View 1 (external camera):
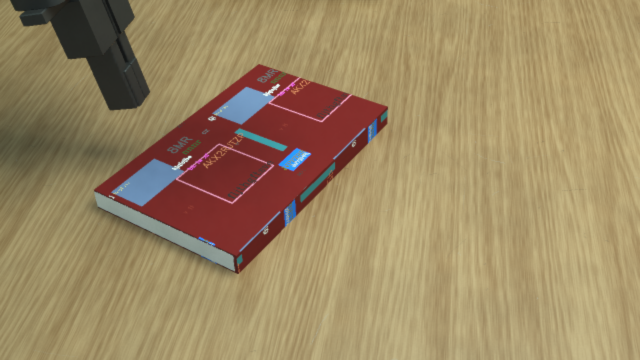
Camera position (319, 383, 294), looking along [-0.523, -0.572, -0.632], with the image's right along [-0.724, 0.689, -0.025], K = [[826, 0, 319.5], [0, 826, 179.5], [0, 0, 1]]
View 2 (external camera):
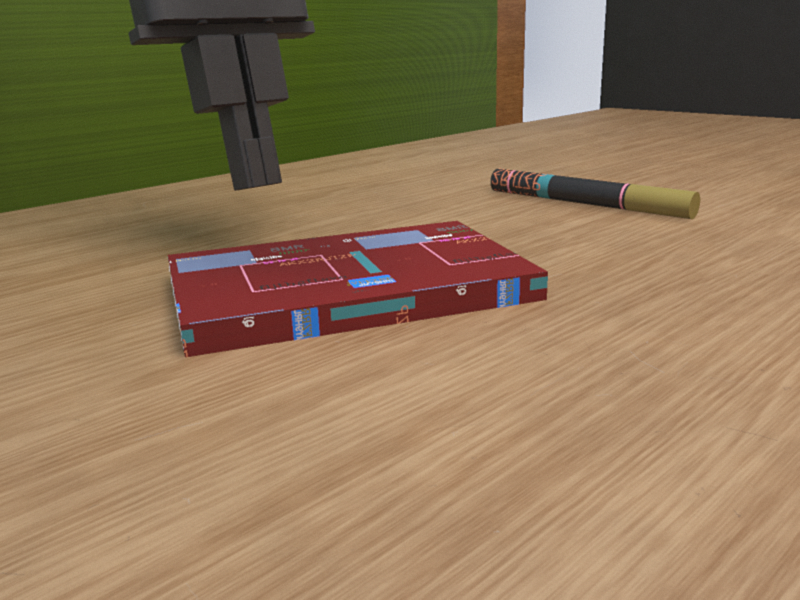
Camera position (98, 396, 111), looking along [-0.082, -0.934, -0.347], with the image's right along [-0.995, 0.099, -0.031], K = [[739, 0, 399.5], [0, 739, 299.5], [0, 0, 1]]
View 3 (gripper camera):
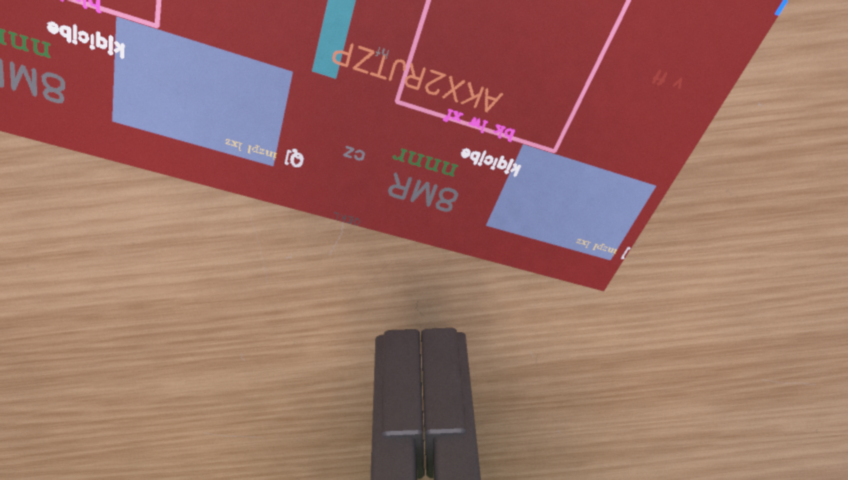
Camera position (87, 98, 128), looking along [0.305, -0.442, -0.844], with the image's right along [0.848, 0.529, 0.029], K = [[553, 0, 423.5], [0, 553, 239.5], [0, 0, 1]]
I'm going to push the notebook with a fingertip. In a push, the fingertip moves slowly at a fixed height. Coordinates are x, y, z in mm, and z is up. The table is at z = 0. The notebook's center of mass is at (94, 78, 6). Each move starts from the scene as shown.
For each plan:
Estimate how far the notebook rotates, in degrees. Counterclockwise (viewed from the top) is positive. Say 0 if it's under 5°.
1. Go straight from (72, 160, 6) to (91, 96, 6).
0
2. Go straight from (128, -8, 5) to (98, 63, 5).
0
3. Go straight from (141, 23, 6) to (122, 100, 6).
37
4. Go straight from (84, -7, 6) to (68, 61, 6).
-22
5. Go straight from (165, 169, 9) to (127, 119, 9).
-15
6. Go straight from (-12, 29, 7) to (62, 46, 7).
12
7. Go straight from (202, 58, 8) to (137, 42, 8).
-17
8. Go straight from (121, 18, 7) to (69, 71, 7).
-25
